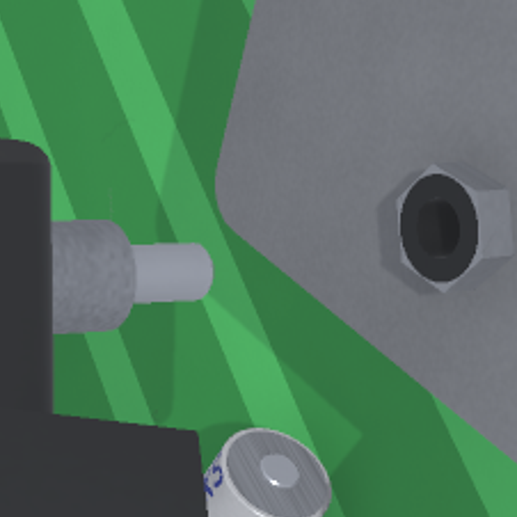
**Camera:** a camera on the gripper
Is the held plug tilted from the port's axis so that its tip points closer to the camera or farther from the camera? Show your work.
Tip at (201, 271)
10 mm back along its center line: (113, 274)
If it were straight, that would be at (111, 280)
The difference has a component of 2.8 px closer to the camera
At about 5.42 px/mm, that's 2.8 / 5.42 = 0.5 mm
Its back end leans asin(0.5 / 10) = 3° that way, so its tip points farther from the camera
Final answer: Farther
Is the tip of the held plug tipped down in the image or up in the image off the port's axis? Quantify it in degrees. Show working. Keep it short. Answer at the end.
Tip at (201, 271)
10 mm back along its center line: (113, 274)
If it were straight, that would be at (111, 280)
The difference has a component of 5.4 px up in the image
At about 10.69 px/mm, that's 5.4 / 10.69 = 0.5 mm
Its back end leans asin(0.5 / 10) = 3° that way, so its tip points down in the image
Final answer: 3° down
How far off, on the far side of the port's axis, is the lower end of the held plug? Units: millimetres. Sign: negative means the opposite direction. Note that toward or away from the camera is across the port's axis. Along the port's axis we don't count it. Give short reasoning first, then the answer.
Tip at (201, 271), port at (438, 228)
Gap along the axis ≈ 28.7 mm
Pushed straight in, it lands at (437, 247)
Its miss has a component of 2.6 px farther from the camera
Scale that way ≈ 6.92 px/mm
Offset = 2.6 / 6.92 = 0.4 mm
Final answer: 0.4
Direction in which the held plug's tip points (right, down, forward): [0.91, -0.04, 0.41]
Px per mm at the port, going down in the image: 9.7
